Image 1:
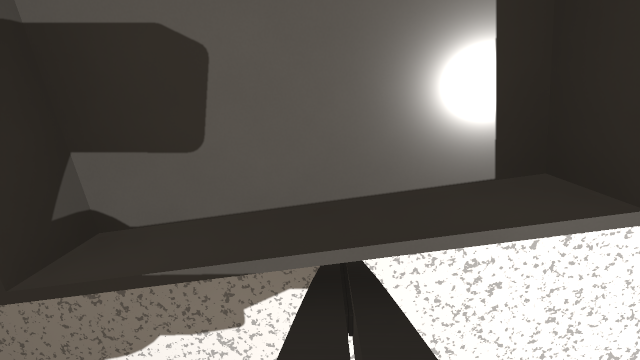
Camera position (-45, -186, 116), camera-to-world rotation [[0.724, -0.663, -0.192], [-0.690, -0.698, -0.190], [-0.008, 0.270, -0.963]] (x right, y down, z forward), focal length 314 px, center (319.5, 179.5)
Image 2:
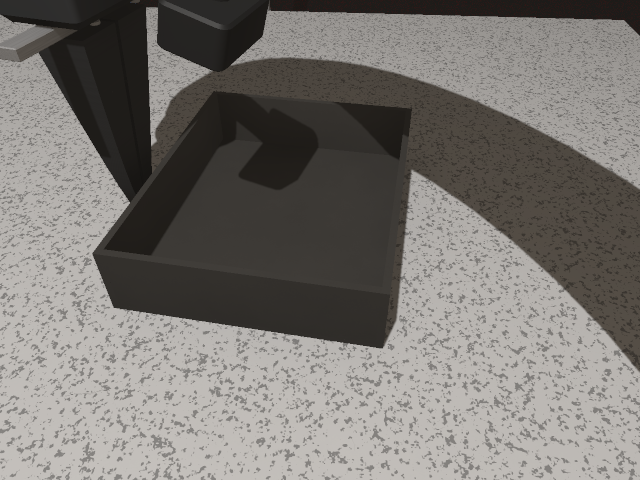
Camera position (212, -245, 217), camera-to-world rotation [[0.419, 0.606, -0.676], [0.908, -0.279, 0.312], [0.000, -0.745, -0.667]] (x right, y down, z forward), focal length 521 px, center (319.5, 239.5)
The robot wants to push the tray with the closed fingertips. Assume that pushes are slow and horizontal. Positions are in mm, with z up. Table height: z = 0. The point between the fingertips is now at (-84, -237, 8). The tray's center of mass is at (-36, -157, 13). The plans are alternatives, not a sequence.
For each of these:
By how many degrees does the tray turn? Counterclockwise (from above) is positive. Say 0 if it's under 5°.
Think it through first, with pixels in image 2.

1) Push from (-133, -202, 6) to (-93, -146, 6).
Center of mass: (282, 205)
Path: (177, 154) to (267, 164)
Looking along the push, its line passes 53 mm left of the center of mass.
Pushing on the left turns it clockwise.
Answer: -18

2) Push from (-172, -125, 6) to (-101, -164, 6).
Center of mass: (282, 205)
Path: (258, 110) to (241, 164)
Looking along the push, its line passes 37 mm right of the center of mass.
Pushing on the right turns it counterclockwise.
Answer: 11
